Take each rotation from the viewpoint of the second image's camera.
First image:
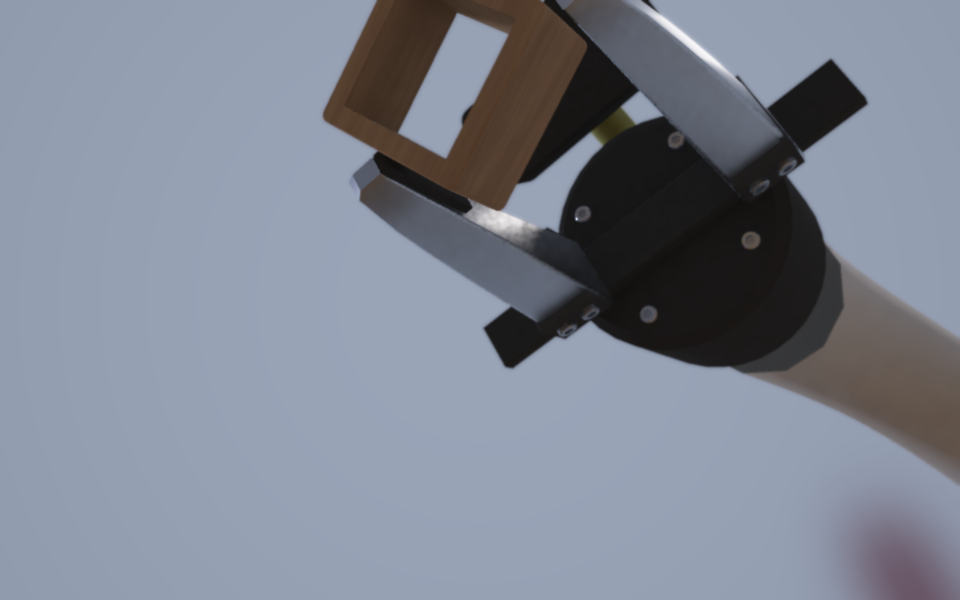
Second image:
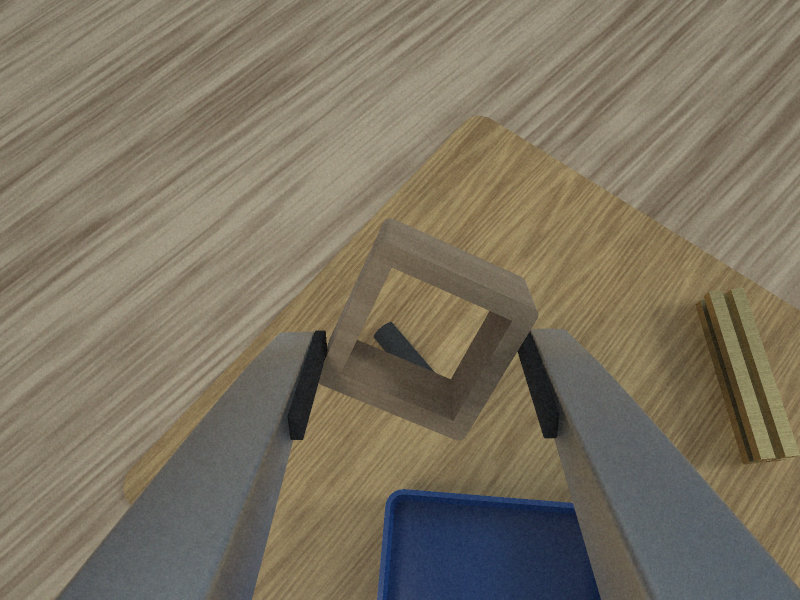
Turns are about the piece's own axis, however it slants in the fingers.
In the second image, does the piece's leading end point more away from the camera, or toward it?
Away

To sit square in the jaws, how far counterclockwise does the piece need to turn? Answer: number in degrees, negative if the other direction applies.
26
